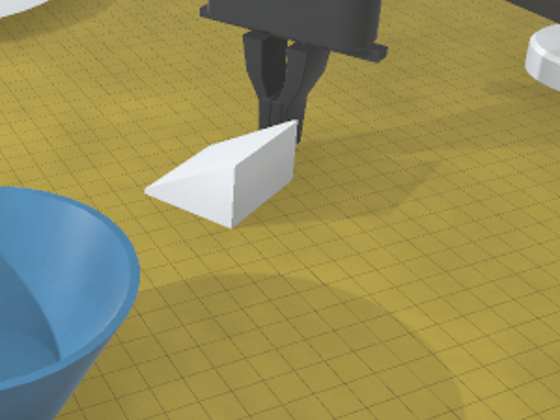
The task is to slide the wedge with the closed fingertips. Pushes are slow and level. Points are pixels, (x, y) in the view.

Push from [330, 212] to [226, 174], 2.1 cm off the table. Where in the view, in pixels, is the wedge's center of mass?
[232, 171]

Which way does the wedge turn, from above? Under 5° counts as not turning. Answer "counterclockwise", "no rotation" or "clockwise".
clockwise
